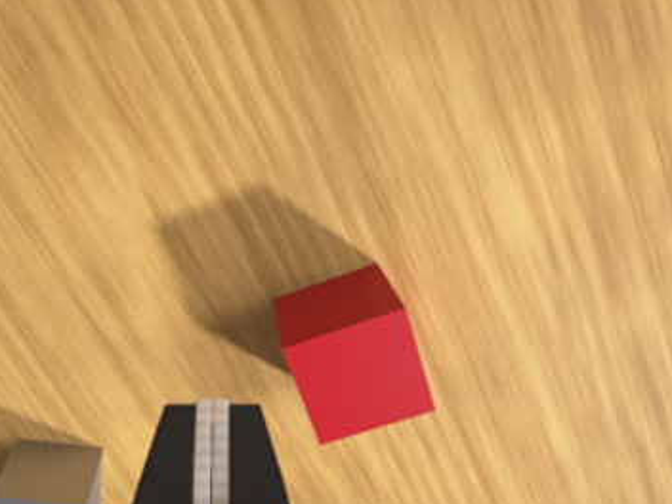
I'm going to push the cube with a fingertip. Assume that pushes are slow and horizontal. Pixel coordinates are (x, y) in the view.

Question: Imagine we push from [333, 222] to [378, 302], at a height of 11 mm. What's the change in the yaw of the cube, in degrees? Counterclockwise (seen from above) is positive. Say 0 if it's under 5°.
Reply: -22
